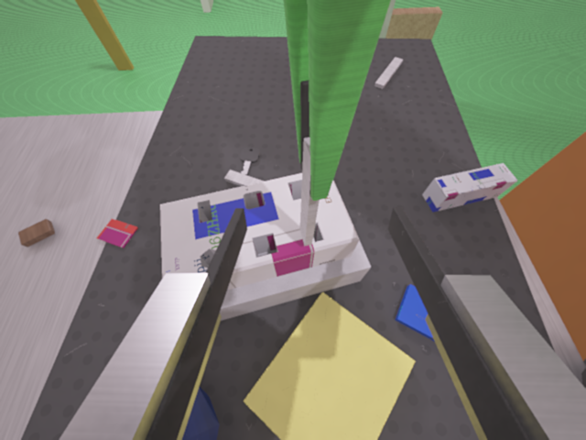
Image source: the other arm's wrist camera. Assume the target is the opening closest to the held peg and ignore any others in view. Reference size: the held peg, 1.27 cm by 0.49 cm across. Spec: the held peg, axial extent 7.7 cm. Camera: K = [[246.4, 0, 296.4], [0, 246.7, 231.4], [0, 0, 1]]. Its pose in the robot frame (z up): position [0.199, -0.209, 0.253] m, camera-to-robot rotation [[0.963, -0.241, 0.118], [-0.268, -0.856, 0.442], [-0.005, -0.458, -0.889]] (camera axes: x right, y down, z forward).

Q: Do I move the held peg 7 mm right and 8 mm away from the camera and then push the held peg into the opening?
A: Yes. It's already straight, so go ahead.

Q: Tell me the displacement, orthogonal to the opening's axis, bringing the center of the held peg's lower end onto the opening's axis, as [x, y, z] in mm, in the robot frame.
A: [9.2, 4.8, 0.0]

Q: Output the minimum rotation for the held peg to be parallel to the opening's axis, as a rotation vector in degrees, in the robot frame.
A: [-2, 0, 0]

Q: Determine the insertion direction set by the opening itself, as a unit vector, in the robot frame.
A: [0.00, 0.00, -1.00]

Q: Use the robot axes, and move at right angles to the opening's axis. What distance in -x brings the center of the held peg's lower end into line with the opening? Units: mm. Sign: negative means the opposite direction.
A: -9
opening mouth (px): [316, 231]
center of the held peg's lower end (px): [305, 236]
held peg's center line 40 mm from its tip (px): [309, 203]
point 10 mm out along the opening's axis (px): [317, 224]
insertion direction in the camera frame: [0.01, 0.46, 0.89]
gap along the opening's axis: 7 mm
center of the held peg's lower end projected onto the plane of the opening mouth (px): [305, 241]
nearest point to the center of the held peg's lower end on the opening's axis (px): [317, 226]
